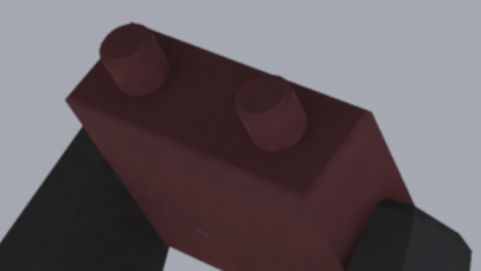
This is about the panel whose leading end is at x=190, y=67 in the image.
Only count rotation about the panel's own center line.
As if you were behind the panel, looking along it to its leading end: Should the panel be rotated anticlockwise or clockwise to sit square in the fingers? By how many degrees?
clockwise, 6 deg
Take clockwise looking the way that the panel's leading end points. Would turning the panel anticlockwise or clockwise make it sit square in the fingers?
clockwise
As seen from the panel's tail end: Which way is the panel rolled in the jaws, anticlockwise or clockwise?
anticlockwise
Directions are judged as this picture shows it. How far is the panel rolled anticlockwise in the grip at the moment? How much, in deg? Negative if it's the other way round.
-6
